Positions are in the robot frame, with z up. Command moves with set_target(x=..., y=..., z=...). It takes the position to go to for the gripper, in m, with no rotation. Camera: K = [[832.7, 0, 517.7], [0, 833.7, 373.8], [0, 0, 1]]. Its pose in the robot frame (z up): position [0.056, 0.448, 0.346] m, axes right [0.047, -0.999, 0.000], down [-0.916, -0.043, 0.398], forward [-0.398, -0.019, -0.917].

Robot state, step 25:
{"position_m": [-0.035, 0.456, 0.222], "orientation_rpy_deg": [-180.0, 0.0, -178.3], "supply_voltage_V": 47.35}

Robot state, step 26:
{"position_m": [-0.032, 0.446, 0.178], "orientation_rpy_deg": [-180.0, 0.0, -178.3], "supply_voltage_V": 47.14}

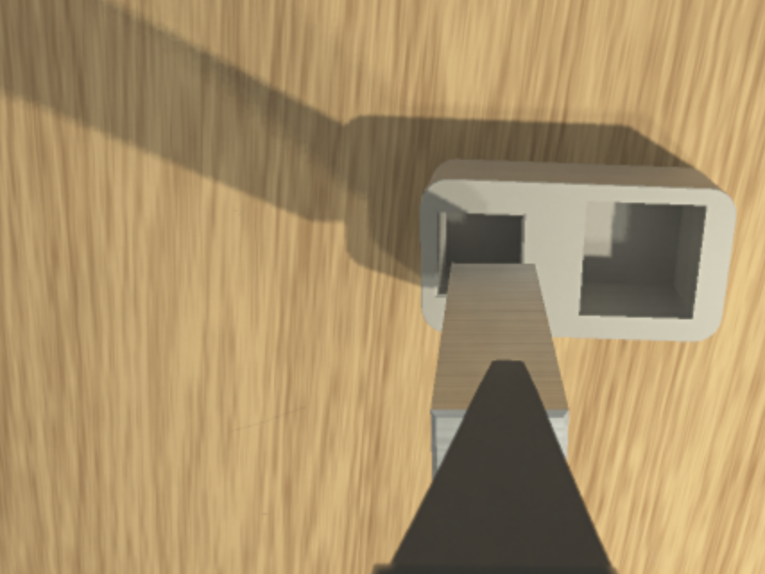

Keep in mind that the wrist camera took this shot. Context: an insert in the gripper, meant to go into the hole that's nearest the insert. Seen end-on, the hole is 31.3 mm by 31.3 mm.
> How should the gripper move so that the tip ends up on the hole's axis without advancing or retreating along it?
set_target(x=-0.024, y=0.452, z=0.178)

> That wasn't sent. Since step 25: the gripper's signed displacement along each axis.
[0.003, -0.010, -0.044]
